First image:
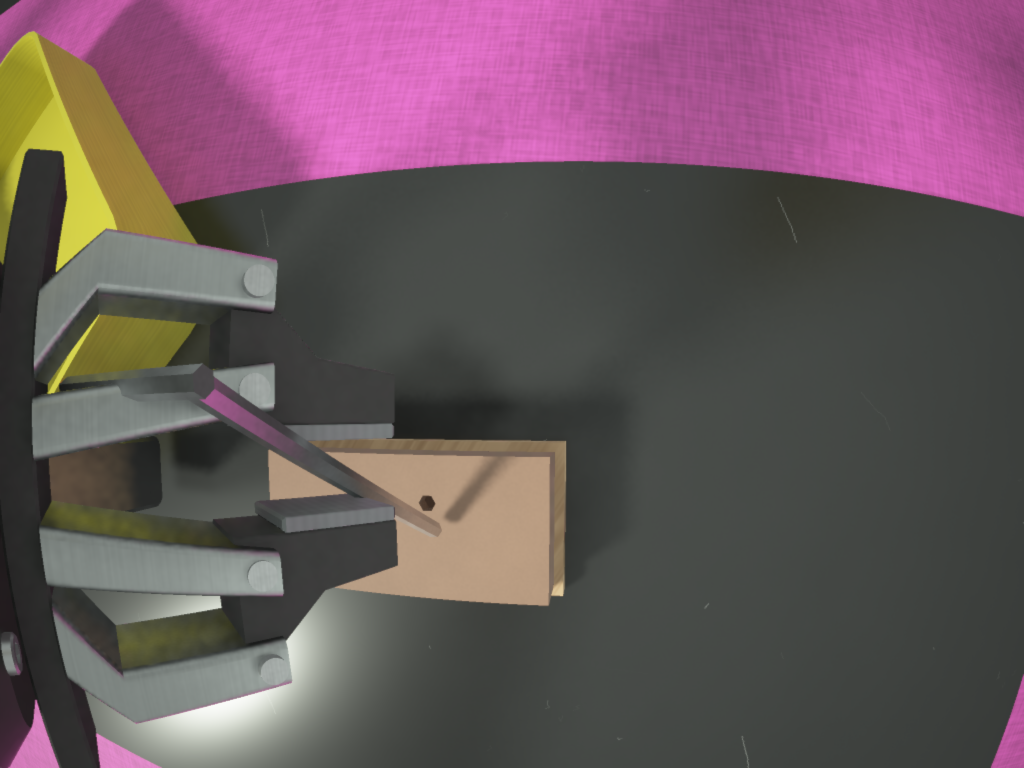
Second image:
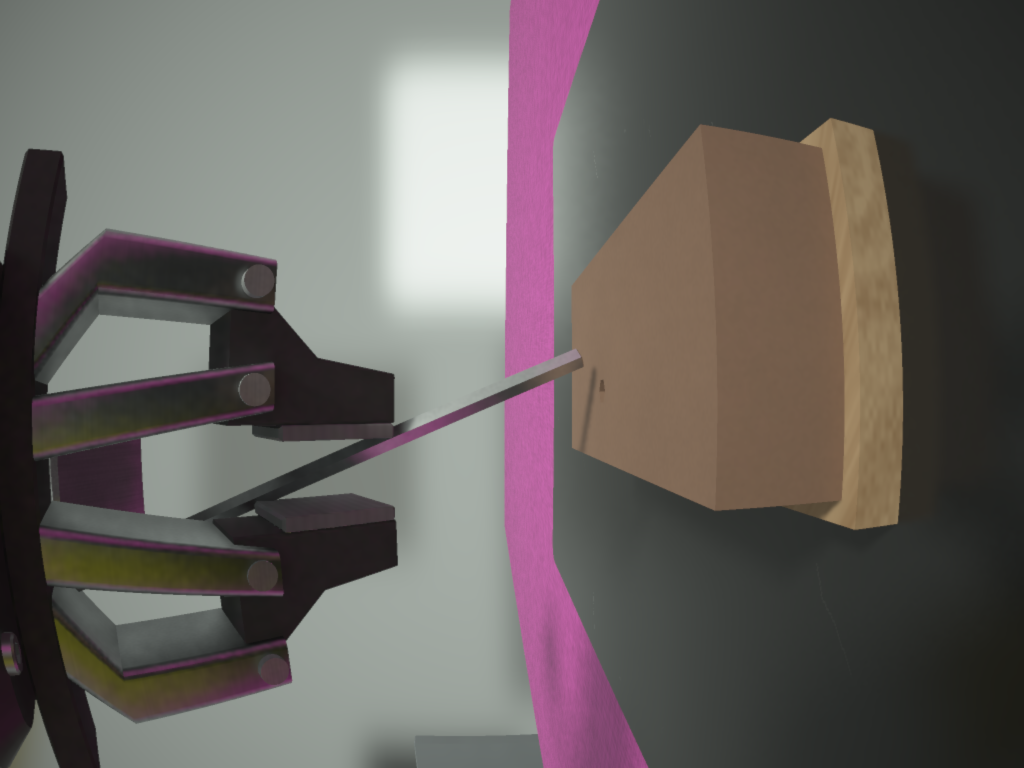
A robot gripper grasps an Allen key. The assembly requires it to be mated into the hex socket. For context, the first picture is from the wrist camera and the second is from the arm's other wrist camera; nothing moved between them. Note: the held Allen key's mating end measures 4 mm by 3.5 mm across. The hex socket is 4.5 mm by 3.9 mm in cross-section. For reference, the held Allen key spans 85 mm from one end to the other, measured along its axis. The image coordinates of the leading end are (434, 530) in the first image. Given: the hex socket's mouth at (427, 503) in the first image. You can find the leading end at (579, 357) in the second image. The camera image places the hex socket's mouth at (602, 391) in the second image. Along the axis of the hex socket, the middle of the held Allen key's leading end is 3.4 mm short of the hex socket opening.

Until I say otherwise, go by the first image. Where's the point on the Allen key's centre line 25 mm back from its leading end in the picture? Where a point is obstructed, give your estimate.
(392, 506)

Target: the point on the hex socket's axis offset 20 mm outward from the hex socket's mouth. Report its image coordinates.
(398, 519)

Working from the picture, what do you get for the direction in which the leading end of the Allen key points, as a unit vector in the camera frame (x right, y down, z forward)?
[0.20, 0.39, 0.90]

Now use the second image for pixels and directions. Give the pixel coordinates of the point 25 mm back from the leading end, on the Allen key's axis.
(447, 414)

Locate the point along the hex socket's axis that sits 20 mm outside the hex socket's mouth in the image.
(484, 390)

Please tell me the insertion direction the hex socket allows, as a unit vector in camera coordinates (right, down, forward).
[1.00, 0.00, 0.08]

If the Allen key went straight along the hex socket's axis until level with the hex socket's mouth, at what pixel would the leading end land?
(598, 358)

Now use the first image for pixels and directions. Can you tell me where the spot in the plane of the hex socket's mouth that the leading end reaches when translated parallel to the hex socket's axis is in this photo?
(438, 527)

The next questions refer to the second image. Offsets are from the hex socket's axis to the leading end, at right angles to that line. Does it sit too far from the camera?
Yes.

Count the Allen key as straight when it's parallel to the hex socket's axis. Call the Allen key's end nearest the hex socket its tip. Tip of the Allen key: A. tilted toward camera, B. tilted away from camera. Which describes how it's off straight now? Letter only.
B

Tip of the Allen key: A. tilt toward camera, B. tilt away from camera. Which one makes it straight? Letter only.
A

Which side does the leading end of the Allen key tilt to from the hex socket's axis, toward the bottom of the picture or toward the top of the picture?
Up

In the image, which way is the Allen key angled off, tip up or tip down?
Tip up
